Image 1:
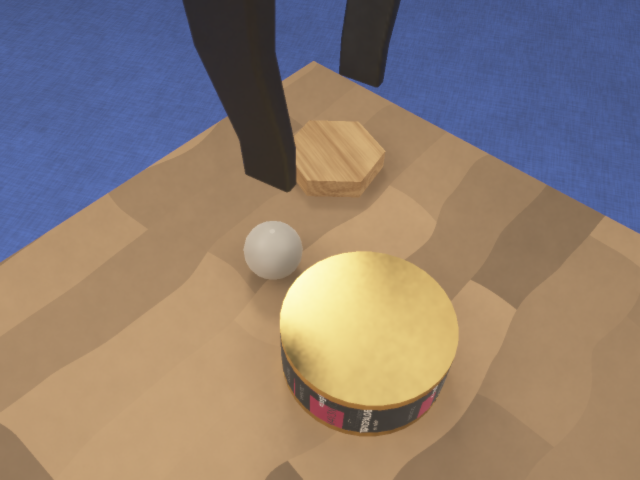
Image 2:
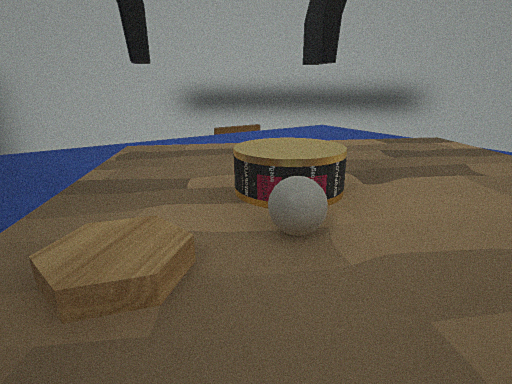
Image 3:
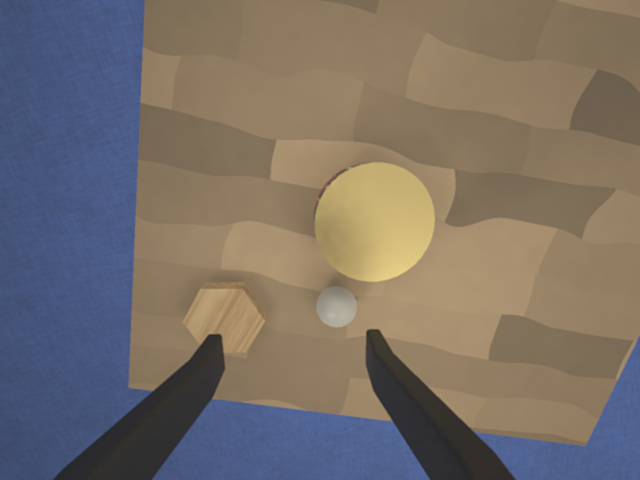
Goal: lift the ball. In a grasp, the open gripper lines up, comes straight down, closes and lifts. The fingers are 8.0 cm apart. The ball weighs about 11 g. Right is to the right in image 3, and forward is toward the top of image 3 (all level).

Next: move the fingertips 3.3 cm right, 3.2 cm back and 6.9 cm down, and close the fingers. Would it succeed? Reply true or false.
false

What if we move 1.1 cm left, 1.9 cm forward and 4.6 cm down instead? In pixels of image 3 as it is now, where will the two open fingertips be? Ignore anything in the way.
(223, 289) and (338, 286)

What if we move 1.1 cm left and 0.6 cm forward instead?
(202, 342) and (346, 338)
